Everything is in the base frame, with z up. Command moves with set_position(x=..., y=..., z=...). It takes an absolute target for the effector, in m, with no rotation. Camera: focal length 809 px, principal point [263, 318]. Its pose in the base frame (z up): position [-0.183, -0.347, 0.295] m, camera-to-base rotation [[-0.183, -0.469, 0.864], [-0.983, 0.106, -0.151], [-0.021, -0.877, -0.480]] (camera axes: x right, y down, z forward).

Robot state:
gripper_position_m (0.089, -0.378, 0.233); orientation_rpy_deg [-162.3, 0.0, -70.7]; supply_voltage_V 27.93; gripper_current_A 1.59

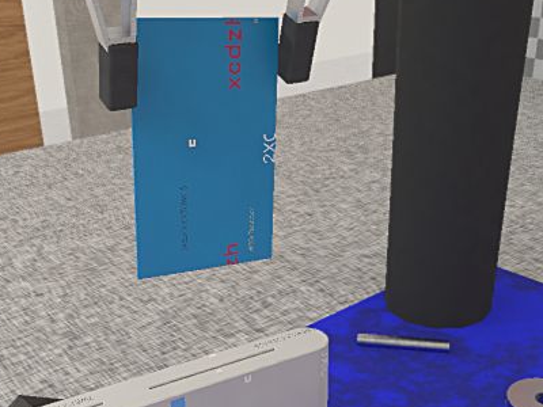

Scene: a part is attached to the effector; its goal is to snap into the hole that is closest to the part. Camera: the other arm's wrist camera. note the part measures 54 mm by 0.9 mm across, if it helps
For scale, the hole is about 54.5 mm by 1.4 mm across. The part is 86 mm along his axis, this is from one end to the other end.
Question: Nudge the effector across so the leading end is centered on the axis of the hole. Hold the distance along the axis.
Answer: set_position(x=0.088, y=-0.378, z=0.233)
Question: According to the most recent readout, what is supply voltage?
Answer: 27.93 V
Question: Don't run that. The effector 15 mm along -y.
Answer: set_position(x=0.089, y=-0.393, z=0.233)
